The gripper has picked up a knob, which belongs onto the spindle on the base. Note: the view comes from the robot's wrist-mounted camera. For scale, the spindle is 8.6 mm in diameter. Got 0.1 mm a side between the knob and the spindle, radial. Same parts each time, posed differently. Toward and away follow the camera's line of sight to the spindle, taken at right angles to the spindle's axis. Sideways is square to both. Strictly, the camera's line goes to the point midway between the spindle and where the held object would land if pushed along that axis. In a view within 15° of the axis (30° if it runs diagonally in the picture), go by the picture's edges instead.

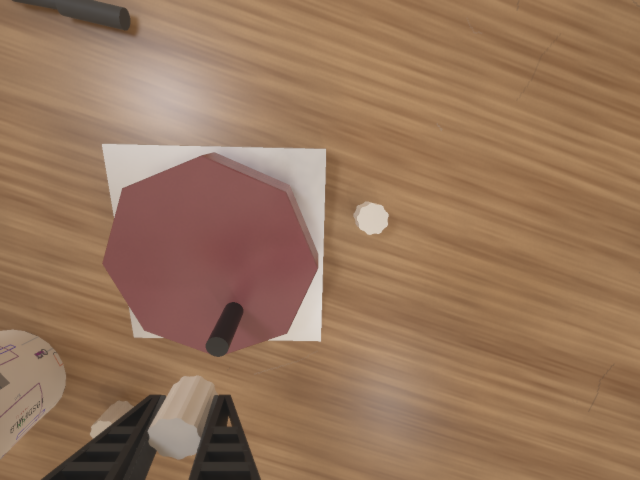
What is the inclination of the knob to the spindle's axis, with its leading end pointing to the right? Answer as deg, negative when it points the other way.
0
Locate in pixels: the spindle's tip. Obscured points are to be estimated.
(217, 347)
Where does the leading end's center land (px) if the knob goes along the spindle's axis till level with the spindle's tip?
(217, 347)
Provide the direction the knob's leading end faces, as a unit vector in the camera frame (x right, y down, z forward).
[0.00, -0.31, 0.95]

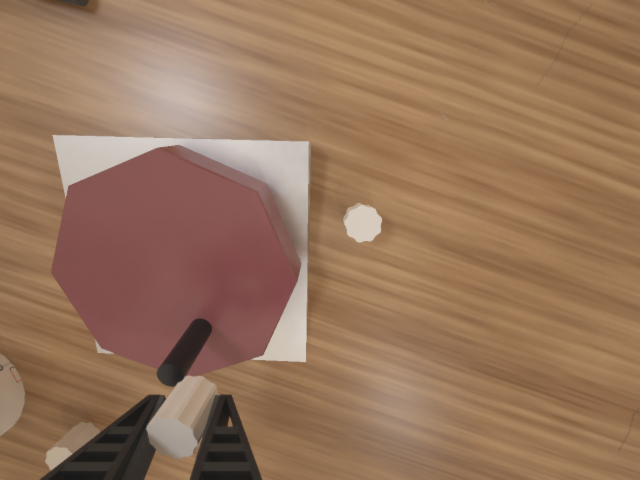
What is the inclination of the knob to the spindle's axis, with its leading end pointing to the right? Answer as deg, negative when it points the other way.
4
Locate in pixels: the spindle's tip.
(170, 375)
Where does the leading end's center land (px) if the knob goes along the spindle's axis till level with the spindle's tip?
(202, 387)
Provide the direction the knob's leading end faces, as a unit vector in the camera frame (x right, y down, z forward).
[0.11, -0.31, 0.94]

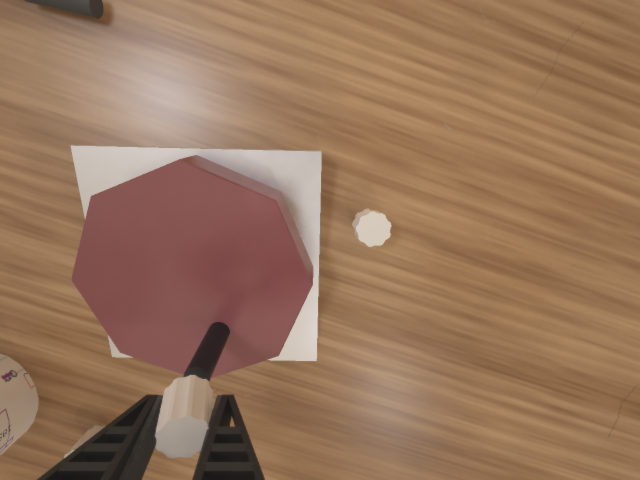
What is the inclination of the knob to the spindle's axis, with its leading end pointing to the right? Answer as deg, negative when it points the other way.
-14
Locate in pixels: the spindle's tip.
(196, 377)
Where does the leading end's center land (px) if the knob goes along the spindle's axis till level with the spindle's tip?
(196, 377)
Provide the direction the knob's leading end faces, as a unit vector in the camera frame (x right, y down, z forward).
[-0.26, -0.31, 0.91]

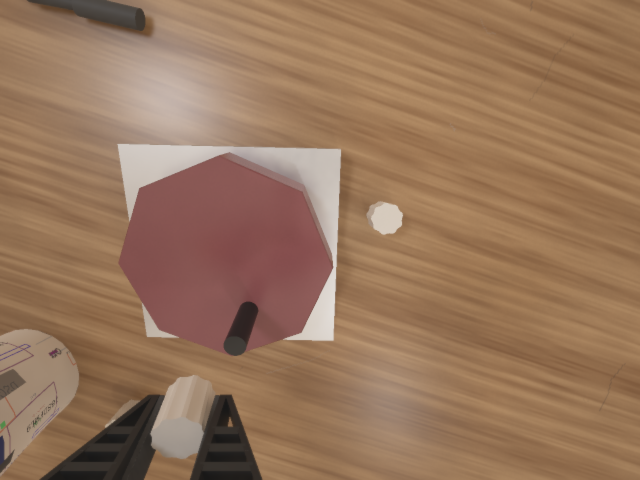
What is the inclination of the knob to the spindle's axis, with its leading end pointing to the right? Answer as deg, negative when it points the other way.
-7
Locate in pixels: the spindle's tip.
(234, 346)
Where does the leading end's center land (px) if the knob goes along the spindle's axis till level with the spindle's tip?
(214, 346)
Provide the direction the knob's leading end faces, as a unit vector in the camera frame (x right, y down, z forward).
[-0.13, -0.31, 0.94]

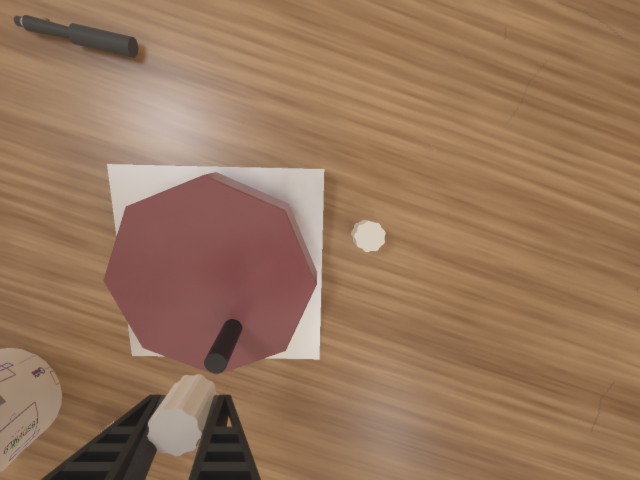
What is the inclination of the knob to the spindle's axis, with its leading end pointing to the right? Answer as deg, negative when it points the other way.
2
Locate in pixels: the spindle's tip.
(215, 363)
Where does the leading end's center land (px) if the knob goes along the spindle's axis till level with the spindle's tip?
(216, 353)
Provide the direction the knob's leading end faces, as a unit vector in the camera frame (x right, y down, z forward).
[0.00, -0.17, 0.98]

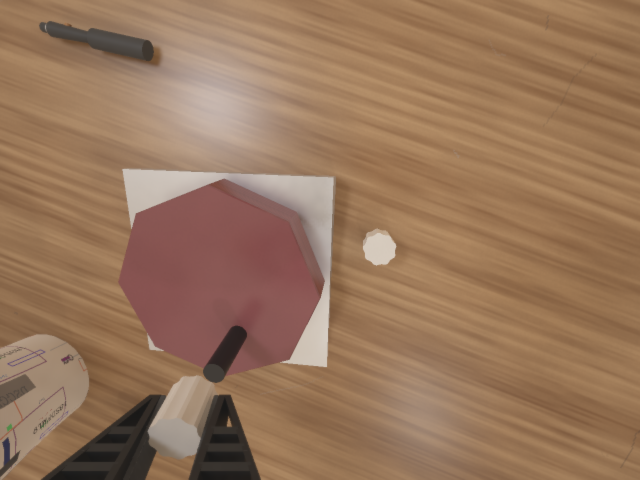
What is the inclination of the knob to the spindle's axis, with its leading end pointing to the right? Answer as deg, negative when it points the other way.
-6
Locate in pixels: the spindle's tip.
(213, 373)
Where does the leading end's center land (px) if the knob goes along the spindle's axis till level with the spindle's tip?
(223, 349)
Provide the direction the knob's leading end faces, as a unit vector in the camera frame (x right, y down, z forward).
[0.00, -0.31, 0.95]

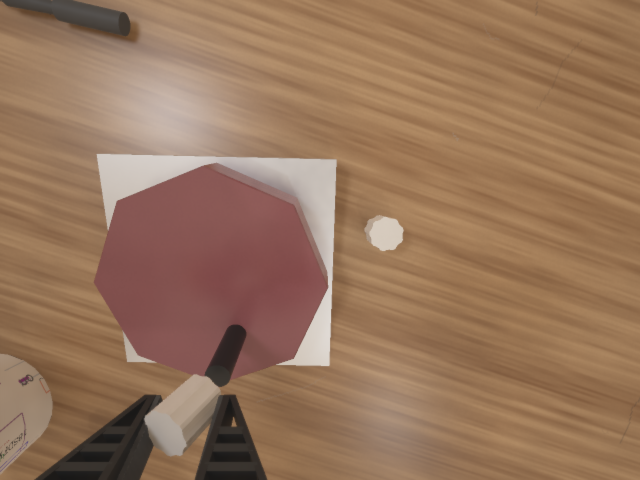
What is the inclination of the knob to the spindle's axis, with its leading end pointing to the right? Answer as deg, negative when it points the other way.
19
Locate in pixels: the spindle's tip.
(217, 376)
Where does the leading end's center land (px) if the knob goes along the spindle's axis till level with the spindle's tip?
(214, 373)
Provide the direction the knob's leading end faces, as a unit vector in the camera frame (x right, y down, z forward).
[0.36, -0.25, 0.90]

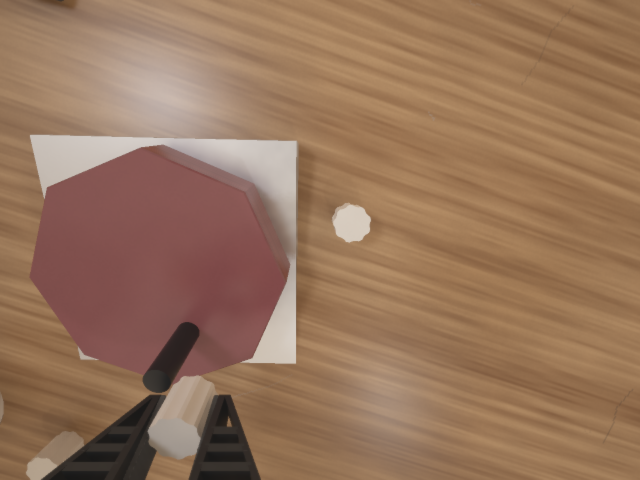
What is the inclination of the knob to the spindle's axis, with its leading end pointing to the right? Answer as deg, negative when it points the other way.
0
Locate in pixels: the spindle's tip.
(156, 381)
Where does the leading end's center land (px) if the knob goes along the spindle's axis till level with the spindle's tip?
(195, 393)
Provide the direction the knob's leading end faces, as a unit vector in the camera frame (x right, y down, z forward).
[0.00, -0.31, 0.95]
